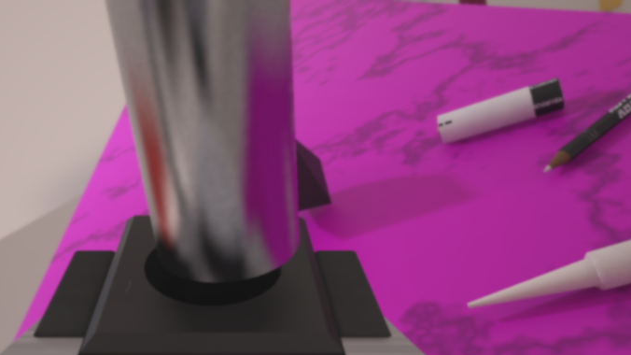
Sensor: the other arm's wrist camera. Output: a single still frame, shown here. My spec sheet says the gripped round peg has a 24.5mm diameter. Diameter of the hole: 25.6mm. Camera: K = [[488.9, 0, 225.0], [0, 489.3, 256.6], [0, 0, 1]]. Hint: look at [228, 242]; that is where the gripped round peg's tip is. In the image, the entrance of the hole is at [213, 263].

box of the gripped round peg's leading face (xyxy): [158, 211, 299, 282]
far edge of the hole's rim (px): [213, 229]
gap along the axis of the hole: 6.4 mm
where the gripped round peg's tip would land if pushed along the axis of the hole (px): [228, 273]
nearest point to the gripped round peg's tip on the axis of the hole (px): [212, 233]
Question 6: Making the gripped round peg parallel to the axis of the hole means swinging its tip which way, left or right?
left
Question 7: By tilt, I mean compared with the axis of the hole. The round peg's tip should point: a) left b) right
a
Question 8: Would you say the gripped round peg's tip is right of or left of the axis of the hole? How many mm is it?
right, 2.7 mm
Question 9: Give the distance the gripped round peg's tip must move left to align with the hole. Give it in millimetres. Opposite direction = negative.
2.7
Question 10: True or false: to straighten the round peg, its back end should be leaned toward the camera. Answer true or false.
true
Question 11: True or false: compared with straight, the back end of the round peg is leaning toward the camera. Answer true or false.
false
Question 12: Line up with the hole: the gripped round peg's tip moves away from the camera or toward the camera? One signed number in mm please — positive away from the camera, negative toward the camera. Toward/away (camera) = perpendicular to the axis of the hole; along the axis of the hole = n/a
3.3
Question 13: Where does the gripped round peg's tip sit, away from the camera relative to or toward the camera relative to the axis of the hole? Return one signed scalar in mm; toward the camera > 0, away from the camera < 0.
3.3
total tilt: 6.5°
